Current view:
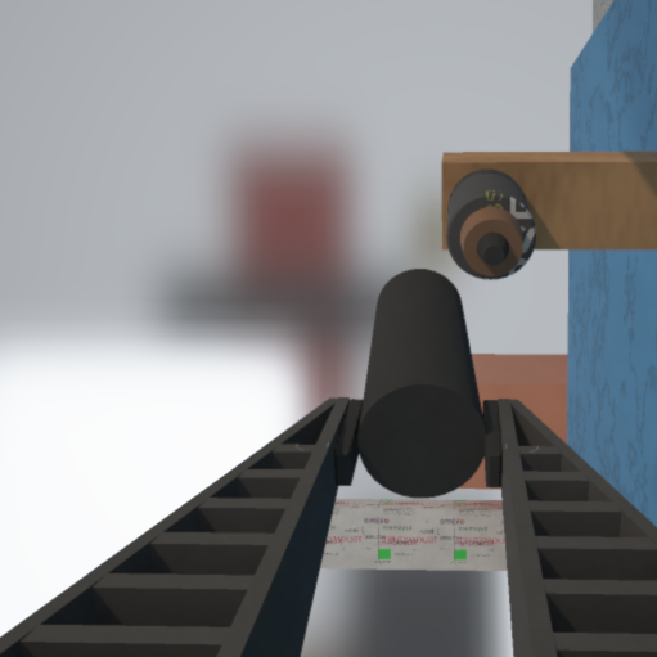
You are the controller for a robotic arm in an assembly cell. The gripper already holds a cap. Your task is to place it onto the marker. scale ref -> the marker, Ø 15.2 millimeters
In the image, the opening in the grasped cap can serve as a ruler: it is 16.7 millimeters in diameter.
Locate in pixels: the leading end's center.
[419, 309]
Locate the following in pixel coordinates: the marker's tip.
[494, 255]
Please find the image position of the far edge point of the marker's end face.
[493, 265]
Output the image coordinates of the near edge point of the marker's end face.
[494, 245]
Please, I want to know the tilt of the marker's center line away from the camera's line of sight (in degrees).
16 degrees
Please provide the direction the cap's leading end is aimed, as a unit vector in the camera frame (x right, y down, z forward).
[-0.03, -0.30, 0.95]
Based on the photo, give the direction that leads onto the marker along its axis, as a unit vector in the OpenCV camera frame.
[0.03, -0.30, 0.95]
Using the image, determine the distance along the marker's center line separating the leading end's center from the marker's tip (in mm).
3.1 mm
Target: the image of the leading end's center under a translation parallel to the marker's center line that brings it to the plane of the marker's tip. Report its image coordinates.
[420, 304]
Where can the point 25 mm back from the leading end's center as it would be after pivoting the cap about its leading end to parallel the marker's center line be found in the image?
[412, 353]
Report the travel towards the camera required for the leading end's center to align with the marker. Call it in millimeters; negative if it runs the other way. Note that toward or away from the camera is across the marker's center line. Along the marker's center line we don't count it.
11.8
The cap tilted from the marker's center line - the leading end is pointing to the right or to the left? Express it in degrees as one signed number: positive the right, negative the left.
-3
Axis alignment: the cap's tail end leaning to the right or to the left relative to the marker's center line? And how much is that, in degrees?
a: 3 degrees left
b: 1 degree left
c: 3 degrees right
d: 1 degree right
c
